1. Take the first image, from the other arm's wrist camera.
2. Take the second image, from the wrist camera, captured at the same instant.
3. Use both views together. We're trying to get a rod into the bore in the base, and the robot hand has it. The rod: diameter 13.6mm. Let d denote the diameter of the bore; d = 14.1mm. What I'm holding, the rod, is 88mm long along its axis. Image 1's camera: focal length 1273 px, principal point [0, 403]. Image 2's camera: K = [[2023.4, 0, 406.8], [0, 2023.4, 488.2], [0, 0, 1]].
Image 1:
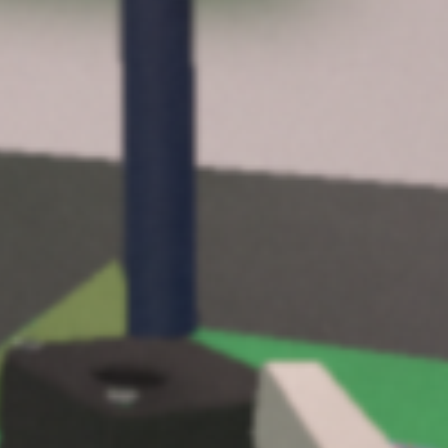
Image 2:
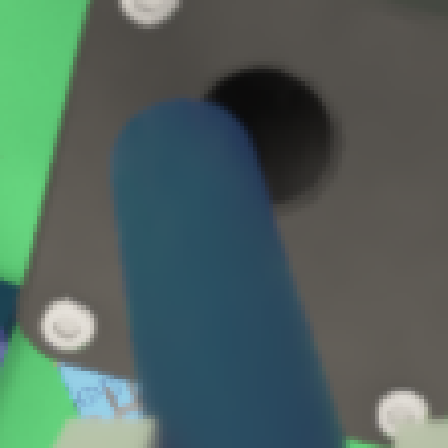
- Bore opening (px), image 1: [130, 374]
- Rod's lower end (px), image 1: [161, 333]
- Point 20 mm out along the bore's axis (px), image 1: [140, 273]
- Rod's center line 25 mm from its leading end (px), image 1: [159, 198]
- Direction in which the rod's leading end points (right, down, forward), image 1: [0.04, 0.98, 0.20]
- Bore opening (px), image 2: [261, 140]
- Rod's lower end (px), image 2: [182, 169]
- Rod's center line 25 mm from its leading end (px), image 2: [205, 270]
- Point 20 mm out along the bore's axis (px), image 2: [251, 210]
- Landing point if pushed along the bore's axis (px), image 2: [190, 135]
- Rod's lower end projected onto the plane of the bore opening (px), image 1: [156, 384]
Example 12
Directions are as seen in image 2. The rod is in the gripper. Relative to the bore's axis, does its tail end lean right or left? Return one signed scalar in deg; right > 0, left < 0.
+9
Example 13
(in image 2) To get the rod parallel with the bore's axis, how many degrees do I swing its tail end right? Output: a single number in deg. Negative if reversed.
-9
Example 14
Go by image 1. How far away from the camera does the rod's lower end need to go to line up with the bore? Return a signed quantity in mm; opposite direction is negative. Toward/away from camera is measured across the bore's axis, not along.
+4.7
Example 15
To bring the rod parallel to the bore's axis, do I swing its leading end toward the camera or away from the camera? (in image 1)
Away
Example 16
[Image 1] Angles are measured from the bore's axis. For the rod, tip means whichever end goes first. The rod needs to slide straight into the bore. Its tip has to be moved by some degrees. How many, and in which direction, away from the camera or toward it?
6 degrees, away from the camera.
